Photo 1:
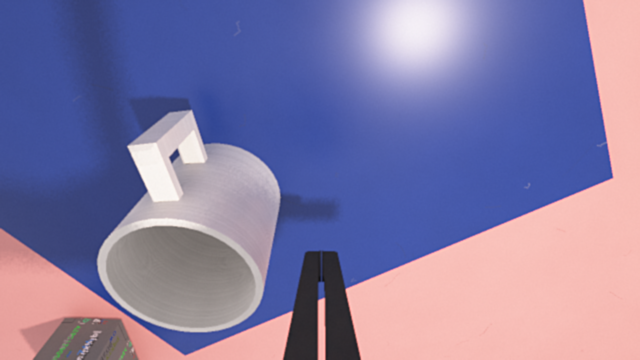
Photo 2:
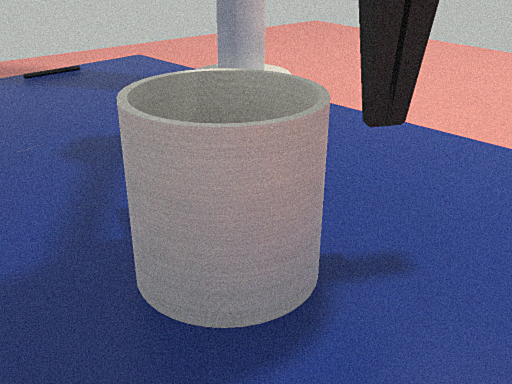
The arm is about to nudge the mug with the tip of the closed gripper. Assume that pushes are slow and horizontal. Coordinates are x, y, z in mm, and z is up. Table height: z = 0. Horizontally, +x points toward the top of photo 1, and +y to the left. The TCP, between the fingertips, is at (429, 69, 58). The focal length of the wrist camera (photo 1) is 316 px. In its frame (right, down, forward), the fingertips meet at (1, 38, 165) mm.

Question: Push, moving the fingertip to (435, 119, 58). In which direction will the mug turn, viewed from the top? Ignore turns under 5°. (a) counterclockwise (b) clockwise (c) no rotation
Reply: c

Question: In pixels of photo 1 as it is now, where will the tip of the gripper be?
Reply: (223, 244)

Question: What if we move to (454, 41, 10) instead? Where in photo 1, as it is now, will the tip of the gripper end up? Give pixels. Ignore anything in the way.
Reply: (366, 167)

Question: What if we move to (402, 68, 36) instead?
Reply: (322, 260)

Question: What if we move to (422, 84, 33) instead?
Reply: (296, 232)

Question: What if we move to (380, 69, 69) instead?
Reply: (321, 330)

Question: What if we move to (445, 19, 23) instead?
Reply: (405, 190)

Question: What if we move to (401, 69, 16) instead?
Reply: (320, 239)

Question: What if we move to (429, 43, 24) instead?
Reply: (364, 214)
